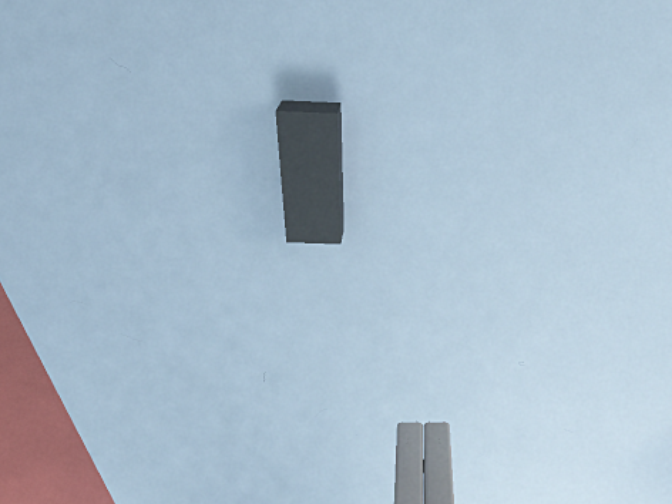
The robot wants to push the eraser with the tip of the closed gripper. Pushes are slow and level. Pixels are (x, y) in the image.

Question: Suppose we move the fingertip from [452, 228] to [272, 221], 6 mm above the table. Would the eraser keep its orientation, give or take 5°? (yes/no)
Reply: no
